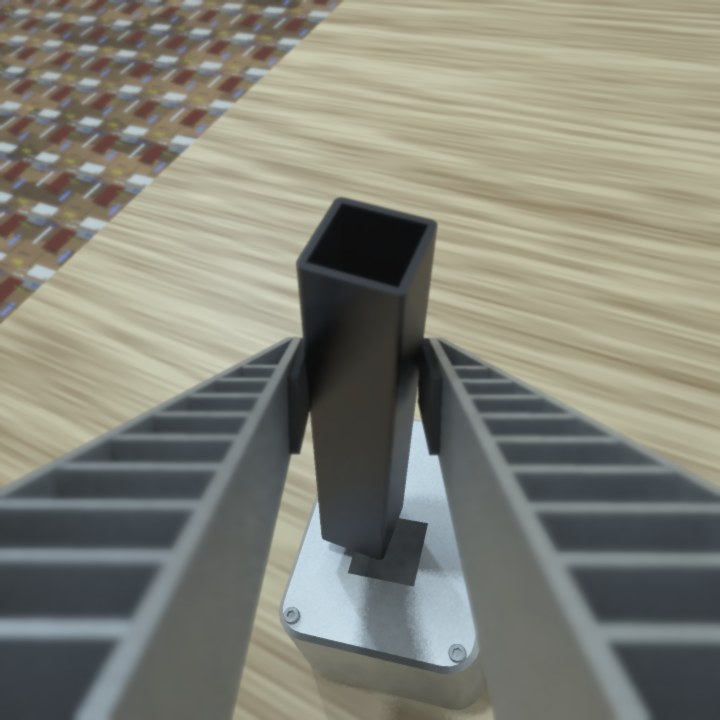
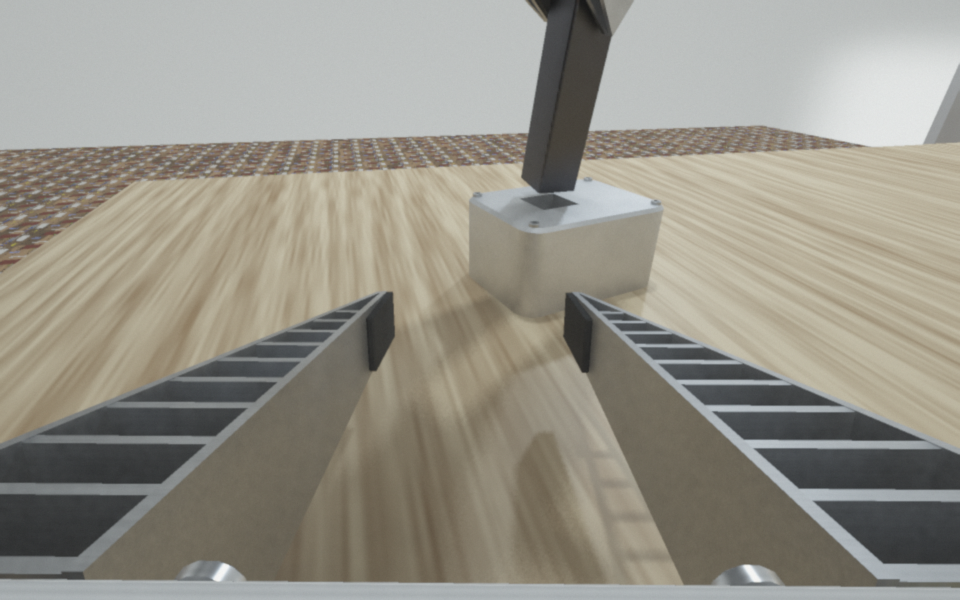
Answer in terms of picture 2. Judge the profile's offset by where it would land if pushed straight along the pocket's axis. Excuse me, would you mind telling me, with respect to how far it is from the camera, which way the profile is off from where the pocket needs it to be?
Too far from the camera
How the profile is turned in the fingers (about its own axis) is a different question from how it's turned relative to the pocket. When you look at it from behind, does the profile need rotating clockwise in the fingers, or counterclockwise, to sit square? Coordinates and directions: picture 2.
counterclockwise
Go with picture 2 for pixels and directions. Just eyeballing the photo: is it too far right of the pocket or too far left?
It's too far left.
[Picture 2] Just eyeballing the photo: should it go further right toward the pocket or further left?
It should go further right.
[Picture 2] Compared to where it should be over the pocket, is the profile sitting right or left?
left
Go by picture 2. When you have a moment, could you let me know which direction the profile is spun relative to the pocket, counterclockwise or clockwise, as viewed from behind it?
Clockwise
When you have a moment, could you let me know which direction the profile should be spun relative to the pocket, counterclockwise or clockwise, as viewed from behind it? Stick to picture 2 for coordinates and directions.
Counterclockwise
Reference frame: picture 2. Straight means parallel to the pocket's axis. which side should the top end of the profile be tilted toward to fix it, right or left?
left
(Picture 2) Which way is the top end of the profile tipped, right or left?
It's tipped right.
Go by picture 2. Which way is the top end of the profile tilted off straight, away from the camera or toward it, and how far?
Toward the camera, 7 degrees
